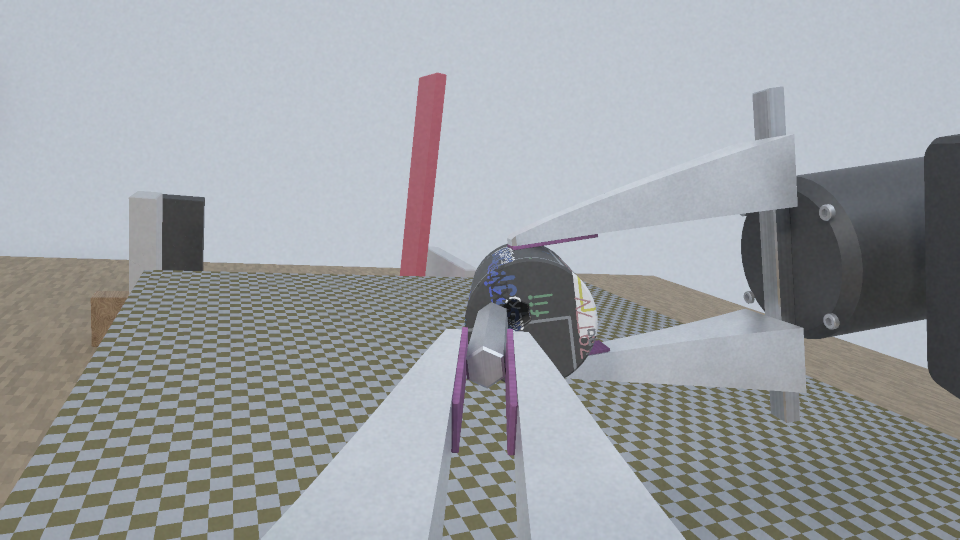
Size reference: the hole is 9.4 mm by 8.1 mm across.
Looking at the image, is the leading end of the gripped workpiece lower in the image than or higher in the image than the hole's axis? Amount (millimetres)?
0.3 mm lower

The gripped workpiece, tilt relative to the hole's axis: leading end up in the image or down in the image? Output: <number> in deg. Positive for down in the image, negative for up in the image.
0

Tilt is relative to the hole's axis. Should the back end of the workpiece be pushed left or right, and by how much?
Right, 2°

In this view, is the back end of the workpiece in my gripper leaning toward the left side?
Yes
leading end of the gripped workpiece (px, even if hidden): [493, 317]
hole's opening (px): [515, 315]
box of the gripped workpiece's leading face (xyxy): [480, 304, 505, 330]
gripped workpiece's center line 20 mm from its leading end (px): [489, 338]
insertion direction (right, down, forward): [0.02, -0.16, 0.99]
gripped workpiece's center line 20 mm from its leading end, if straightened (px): [493, 338]
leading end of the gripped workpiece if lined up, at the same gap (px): [515, 316]
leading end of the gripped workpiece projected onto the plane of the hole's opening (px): [493, 316]
